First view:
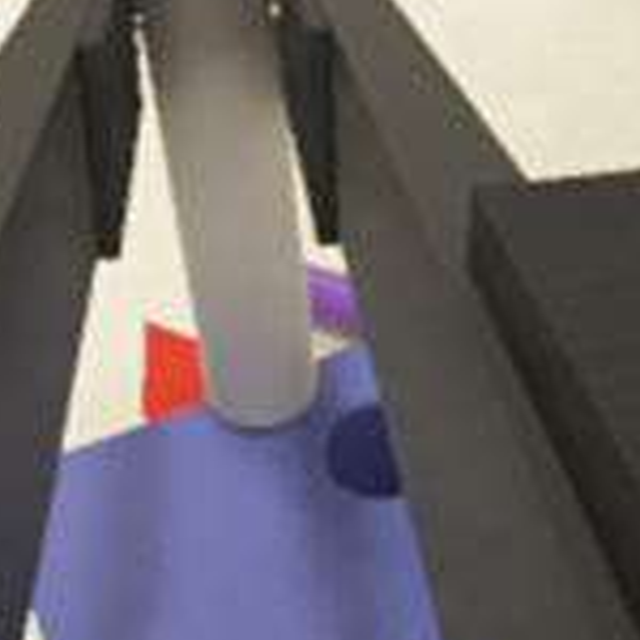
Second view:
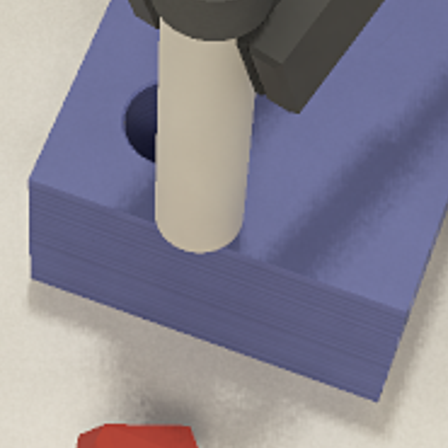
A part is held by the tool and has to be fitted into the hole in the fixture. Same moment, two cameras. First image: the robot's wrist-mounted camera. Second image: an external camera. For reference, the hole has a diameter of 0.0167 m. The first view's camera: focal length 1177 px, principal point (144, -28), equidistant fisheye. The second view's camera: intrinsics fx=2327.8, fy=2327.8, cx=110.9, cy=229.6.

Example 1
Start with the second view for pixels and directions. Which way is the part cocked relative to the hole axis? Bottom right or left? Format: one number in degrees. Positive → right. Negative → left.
+2

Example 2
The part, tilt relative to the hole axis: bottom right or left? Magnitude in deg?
2 degrees right

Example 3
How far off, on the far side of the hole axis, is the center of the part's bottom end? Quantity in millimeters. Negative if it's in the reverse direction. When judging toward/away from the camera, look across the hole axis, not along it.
-18.3

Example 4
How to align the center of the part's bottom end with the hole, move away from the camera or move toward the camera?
Away

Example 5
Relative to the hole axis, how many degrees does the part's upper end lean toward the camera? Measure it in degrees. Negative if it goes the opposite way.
-1

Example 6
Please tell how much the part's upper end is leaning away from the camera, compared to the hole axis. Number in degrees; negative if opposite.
+1

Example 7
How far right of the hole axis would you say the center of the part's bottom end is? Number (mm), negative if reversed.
+6.1

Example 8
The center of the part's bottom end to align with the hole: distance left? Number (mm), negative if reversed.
+6.1

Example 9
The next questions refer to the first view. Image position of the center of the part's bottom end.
(262, 391)

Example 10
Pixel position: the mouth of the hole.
(386, 445)

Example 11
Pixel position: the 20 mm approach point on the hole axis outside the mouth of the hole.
(374, 335)

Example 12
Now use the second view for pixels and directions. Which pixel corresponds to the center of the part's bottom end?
(199, 216)

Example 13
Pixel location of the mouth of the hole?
(172, 122)

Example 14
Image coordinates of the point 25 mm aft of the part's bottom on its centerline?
(203, 139)

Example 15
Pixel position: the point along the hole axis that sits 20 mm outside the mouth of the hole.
(178, 60)

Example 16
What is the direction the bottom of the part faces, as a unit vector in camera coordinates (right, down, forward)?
[0.00, 0.48, 0.88]

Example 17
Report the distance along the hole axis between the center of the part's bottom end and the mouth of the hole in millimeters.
1.3 mm

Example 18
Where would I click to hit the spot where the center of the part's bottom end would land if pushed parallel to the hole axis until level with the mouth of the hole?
(198, 220)

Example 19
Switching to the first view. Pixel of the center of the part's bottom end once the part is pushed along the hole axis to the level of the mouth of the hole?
(263, 397)

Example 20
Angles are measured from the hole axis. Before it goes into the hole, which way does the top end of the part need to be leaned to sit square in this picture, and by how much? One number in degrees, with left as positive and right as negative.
2°

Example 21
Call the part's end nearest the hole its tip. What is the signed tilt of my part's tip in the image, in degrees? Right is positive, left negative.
-2°
